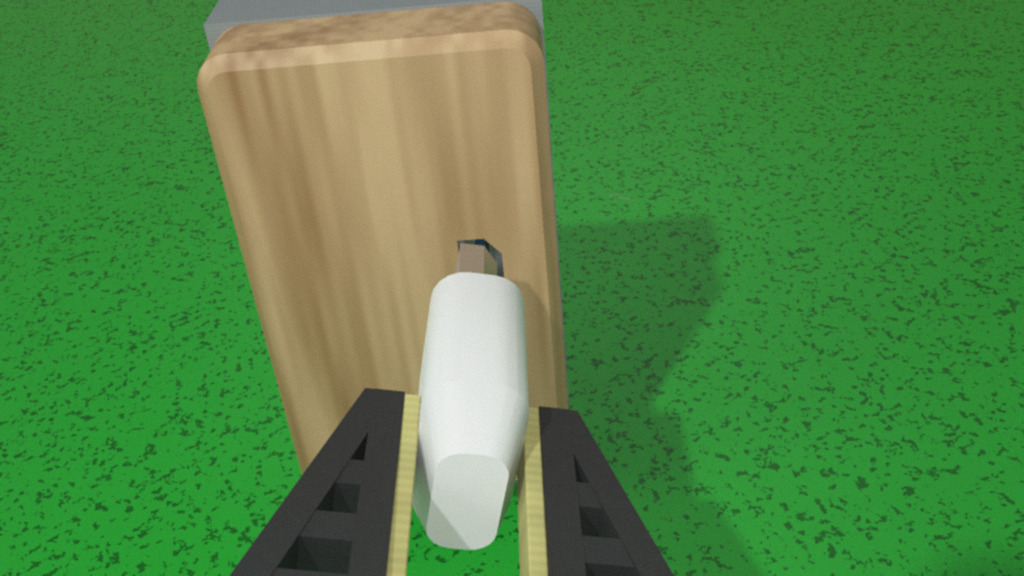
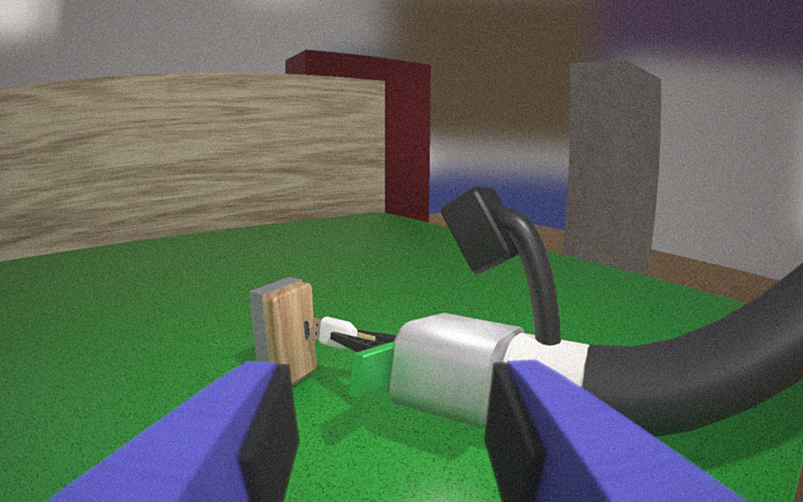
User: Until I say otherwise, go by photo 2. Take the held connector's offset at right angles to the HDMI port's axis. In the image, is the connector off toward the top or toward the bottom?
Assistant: Top
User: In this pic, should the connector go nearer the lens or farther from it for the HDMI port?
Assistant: Farther
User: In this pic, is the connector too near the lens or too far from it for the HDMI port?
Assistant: Too near
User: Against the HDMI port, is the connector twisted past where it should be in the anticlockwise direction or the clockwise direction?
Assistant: clockwise
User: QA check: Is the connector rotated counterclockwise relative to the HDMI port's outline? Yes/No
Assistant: No
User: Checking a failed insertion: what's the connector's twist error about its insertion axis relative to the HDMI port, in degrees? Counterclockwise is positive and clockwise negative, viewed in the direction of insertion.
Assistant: -14°
